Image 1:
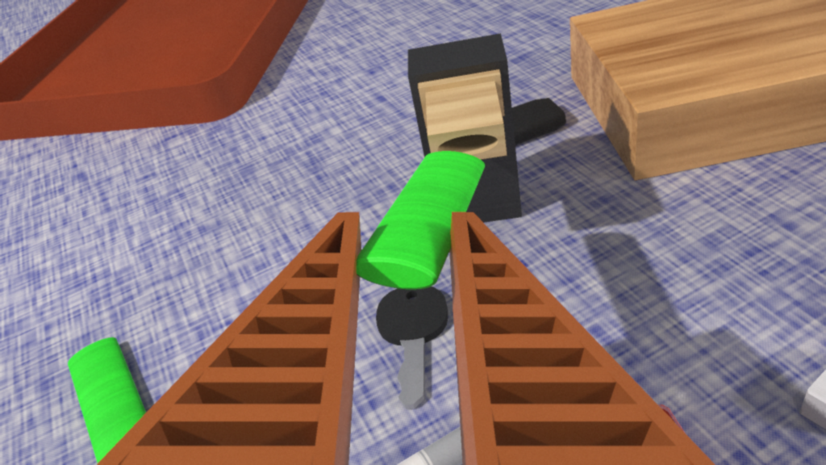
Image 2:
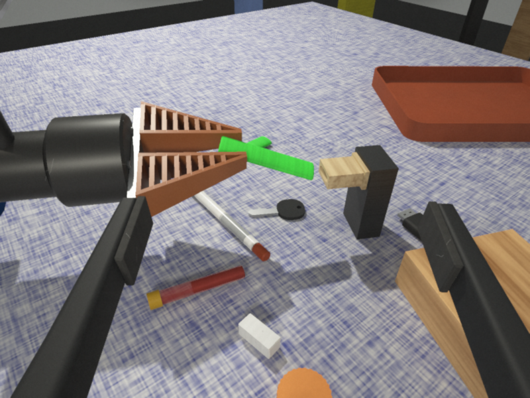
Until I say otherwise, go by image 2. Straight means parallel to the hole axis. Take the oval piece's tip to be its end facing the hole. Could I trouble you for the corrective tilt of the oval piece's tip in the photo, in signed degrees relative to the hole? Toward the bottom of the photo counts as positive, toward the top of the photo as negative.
-21°

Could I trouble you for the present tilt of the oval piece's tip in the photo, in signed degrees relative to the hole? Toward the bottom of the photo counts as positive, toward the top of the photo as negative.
+21°

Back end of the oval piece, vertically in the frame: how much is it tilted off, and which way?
21°, up

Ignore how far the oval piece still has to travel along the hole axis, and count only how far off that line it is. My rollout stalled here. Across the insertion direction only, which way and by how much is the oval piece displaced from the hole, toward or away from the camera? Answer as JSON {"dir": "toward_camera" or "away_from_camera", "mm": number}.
{"dir": "away_from_camera", "mm": 3.6}

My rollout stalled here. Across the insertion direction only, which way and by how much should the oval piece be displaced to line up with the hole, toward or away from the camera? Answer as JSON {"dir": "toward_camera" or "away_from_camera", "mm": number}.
{"dir": "toward_camera", "mm": 3.6}

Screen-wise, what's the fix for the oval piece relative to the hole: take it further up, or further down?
Take it further down on the screen.

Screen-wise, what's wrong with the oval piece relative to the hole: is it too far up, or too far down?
It's too far up on the screen.

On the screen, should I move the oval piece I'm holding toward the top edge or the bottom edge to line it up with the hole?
bottom

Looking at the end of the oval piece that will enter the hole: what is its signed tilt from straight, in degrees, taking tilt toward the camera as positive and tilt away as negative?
-2°
